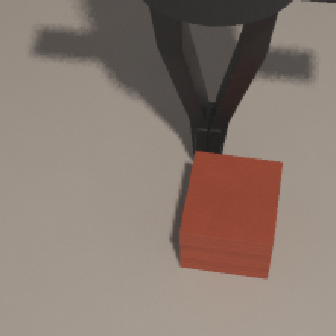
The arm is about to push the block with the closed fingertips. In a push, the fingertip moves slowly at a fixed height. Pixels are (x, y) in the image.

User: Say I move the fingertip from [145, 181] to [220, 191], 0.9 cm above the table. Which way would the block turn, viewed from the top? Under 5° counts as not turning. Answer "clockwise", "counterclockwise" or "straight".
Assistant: clockwise
